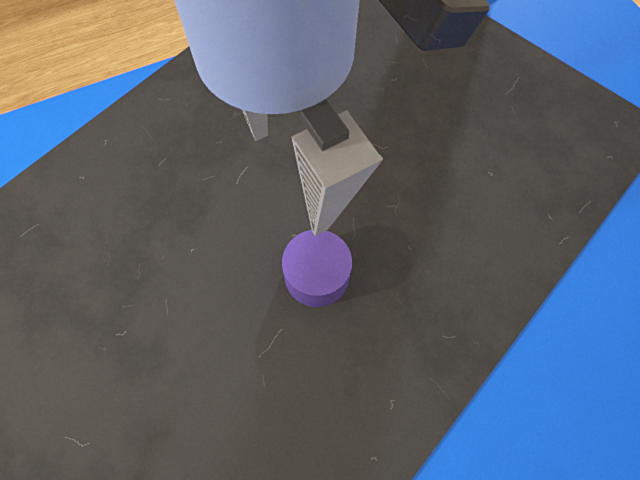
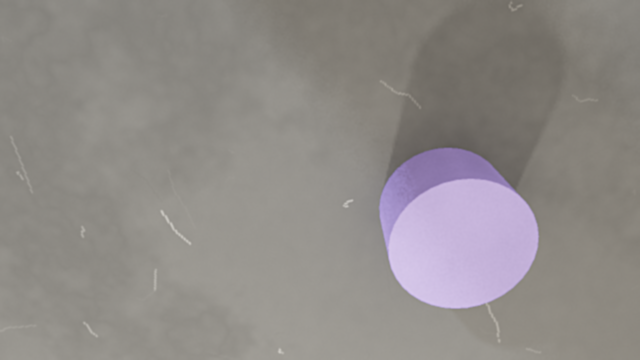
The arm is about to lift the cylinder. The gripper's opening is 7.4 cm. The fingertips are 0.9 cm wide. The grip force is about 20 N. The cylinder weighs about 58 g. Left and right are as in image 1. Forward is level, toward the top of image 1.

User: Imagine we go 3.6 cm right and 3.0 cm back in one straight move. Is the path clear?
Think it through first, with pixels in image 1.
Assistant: Path of the gripper's tip: [289, 181] to [346, 225]
Height above the table: 9.4 cm to 9.4 cm
Nothing is in the way.
Answer: Yes.
